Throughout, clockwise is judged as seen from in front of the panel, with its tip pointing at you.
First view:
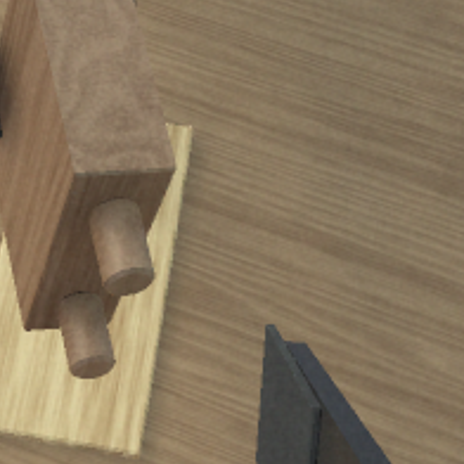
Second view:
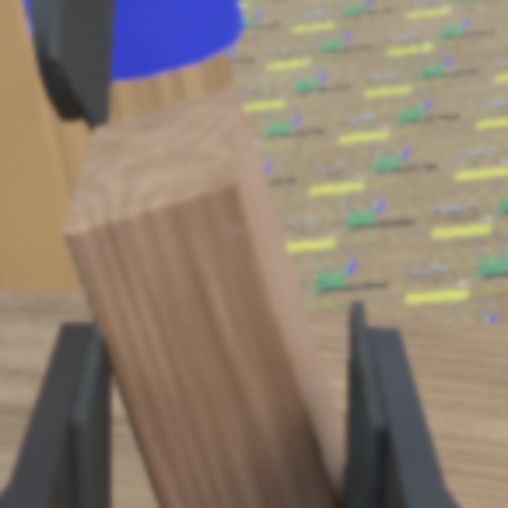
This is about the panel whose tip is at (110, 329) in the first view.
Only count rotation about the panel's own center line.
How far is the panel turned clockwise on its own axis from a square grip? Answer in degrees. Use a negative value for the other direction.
18
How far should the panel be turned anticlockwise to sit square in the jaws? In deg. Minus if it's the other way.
18
